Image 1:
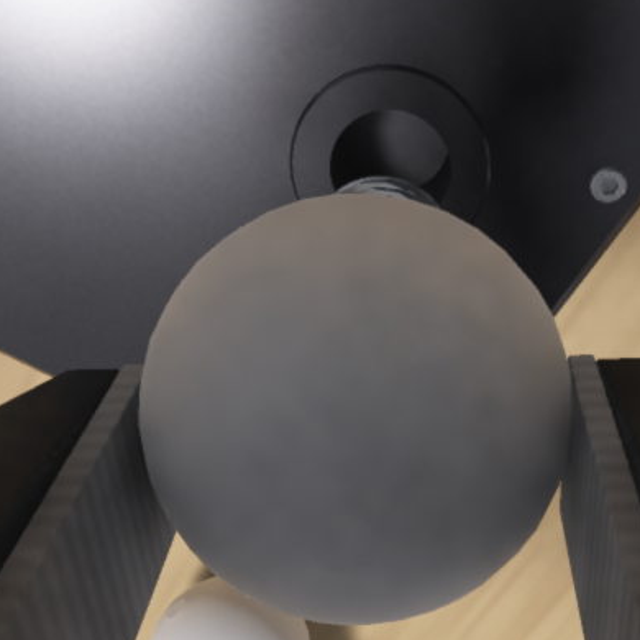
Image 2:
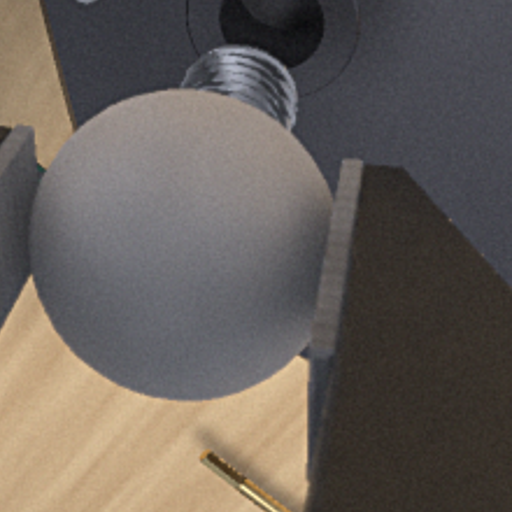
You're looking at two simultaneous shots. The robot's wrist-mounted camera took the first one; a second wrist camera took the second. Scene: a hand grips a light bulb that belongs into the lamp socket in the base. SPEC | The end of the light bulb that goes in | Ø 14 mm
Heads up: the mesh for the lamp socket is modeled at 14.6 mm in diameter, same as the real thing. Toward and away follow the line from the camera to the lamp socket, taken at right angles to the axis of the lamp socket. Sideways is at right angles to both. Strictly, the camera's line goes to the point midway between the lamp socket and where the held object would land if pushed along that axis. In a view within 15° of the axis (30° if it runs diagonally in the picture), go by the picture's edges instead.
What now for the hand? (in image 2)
It's lined up and straight, so guide it straight in.
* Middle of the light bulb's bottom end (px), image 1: (382, 240)
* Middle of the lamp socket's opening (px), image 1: (390, 170)
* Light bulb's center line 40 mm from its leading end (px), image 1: (352, 482)
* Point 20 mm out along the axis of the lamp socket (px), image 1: (382, 230)
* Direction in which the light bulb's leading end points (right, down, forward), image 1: [-0.03, -0.49, 0.87]
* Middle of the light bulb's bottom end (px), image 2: (241, 95)
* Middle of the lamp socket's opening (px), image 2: (271, 22)
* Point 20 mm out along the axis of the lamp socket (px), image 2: (246, 87)
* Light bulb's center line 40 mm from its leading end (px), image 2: (163, 301)
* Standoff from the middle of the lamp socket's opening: 22.3 mm
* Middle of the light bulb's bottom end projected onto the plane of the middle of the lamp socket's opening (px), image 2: (270, 21)
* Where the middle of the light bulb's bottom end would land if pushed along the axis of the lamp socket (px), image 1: (391, 171)
